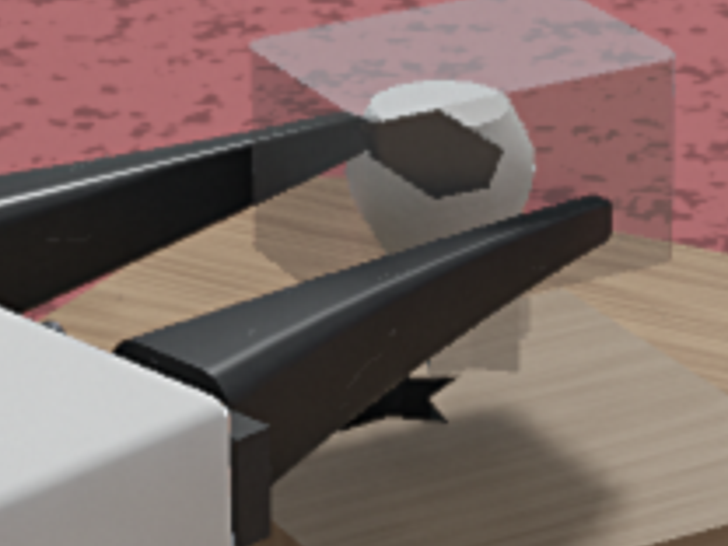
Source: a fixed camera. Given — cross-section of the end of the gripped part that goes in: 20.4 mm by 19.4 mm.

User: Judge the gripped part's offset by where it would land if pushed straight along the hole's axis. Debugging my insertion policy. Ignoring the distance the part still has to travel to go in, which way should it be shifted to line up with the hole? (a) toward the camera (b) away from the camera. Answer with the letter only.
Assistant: b

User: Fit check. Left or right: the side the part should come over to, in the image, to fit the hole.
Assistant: Left

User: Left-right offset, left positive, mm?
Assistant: -11.8 mm

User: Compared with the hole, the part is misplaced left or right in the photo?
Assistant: Right
